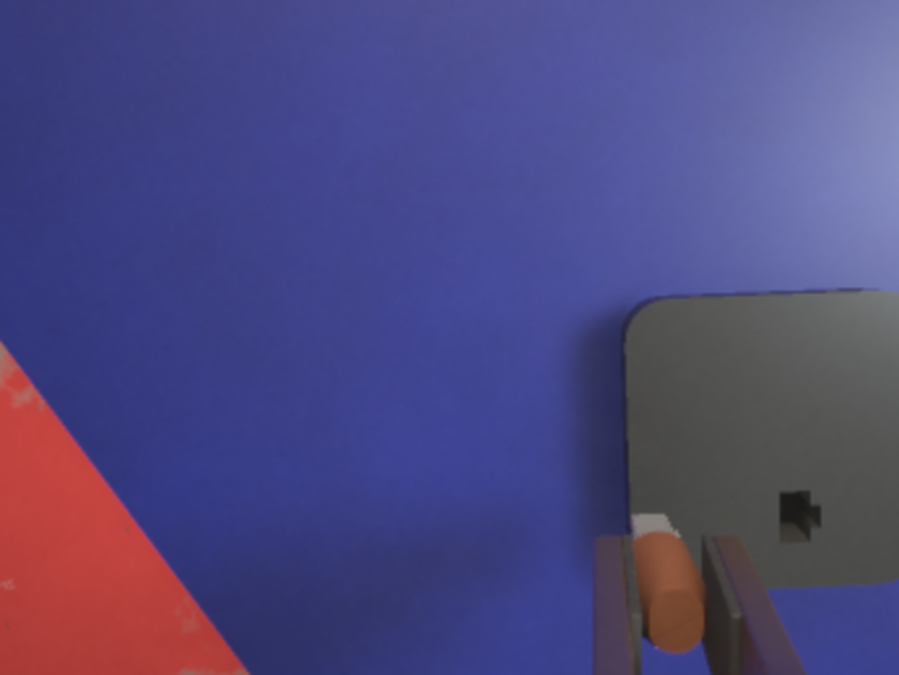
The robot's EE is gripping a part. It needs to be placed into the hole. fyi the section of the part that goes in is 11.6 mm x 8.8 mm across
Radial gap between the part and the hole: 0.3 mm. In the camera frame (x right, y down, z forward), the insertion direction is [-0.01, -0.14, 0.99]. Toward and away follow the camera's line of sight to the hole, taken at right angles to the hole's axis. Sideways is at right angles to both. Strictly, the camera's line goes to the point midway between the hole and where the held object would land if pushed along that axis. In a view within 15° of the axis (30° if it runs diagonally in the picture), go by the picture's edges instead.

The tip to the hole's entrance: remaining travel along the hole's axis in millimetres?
25.9 mm

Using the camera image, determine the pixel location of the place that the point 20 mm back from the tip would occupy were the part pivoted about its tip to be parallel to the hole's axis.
(659, 580)

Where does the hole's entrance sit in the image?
(795, 517)

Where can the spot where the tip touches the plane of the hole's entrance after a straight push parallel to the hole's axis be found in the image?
(638, 505)

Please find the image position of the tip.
(648, 542)

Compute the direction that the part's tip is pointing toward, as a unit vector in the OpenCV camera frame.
[-0.03, -0.11, 0.99]

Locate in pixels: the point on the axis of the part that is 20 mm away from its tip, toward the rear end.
(660, 577)

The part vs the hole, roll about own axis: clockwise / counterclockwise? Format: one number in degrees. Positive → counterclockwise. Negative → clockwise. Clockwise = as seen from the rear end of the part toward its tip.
-1.4

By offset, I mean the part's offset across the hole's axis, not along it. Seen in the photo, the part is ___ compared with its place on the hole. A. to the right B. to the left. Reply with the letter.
B

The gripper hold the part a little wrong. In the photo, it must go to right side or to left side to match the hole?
Right side

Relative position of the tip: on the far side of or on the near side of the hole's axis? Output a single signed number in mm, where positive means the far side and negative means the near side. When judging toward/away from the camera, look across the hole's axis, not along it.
-20.9

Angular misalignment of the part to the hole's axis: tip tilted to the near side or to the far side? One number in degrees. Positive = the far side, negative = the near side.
1.1

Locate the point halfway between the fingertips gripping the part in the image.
(666, 586)
